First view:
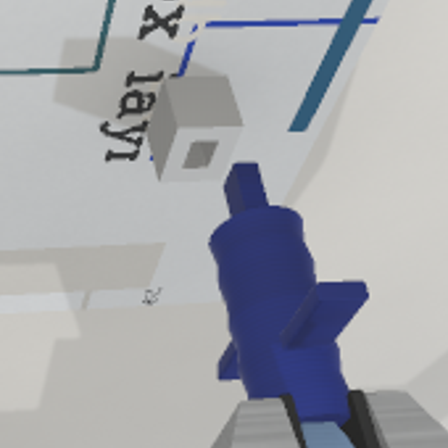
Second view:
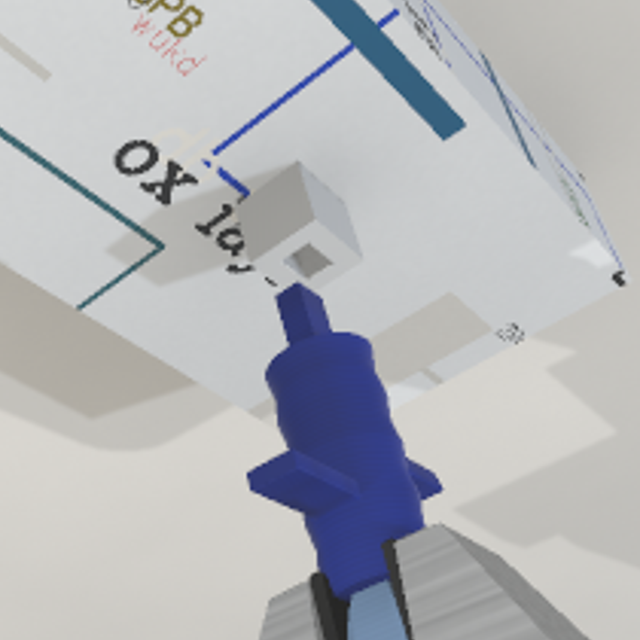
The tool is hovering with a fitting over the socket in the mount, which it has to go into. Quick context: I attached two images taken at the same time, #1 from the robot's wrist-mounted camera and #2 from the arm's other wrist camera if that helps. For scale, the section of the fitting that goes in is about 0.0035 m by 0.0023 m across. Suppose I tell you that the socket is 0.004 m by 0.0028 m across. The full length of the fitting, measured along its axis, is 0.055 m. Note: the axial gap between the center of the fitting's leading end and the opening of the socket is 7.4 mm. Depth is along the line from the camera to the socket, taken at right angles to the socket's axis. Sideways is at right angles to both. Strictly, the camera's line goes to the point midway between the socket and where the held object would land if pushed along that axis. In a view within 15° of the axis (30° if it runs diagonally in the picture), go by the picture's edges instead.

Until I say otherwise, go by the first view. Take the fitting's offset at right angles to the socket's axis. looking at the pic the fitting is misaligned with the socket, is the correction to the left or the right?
to the left
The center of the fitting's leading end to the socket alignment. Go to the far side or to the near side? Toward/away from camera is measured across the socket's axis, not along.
far side
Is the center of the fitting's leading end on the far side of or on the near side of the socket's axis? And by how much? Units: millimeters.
near side, 4.6 mm
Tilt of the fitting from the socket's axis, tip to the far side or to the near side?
near side
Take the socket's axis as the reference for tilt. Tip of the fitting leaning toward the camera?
Yes
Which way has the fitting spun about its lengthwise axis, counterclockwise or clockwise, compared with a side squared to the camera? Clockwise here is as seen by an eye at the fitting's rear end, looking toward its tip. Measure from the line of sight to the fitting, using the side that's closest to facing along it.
clockwise
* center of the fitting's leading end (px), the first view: [239, 173]
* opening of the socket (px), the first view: [200, 155]
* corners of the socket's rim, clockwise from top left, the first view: [192, 142], [218, 141], [207, 168], [182, 169]
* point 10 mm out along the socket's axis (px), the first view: [222, 231]
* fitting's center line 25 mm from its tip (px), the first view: [300, 408]
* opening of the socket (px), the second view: [307, 262]
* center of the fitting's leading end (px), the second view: [297, 295]
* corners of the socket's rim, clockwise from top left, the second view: [281, 261], [308, 243], [332, 263], [306, 280]
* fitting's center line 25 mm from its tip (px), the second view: [377, 564]
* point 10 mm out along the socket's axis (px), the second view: [333, 349]
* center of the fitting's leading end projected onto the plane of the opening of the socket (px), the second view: [278, 230]
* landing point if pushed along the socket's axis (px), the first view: [221, 116]
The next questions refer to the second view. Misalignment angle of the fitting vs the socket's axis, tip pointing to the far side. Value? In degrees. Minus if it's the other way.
-3.2
